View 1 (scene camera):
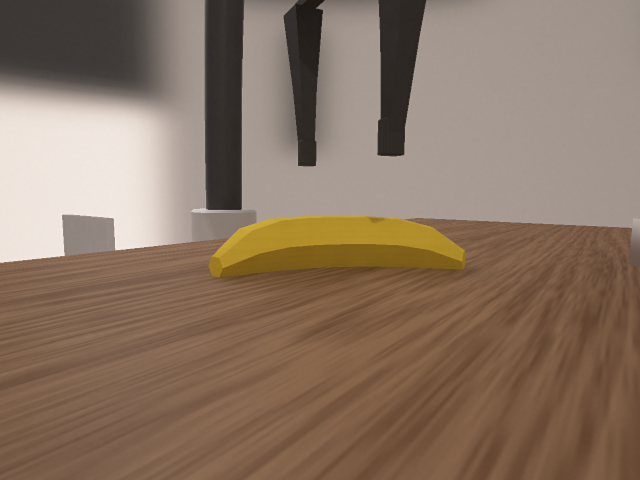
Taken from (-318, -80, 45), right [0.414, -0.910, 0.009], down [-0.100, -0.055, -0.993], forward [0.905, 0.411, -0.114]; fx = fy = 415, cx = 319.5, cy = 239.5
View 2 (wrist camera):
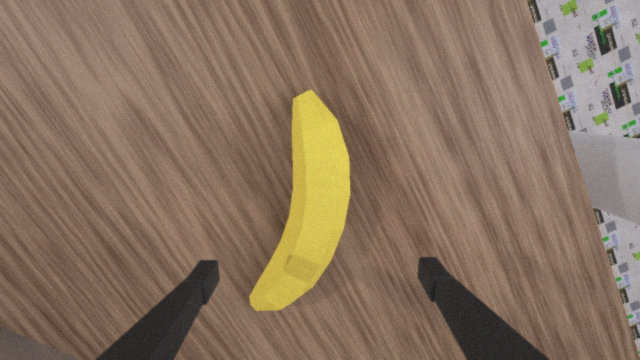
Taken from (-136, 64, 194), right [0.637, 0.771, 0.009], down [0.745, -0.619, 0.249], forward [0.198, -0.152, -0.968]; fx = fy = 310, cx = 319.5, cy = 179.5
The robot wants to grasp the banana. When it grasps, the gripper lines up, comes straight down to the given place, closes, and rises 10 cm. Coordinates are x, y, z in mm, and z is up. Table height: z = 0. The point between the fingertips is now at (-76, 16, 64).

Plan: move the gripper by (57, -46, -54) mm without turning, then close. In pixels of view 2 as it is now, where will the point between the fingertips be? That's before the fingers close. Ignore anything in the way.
(319, 323)

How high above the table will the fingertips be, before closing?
10 mm

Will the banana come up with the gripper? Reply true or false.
false

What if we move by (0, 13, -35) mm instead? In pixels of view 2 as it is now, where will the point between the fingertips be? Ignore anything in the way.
(336, 223)

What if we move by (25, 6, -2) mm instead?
(361, 293)

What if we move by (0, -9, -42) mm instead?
(307, 240)
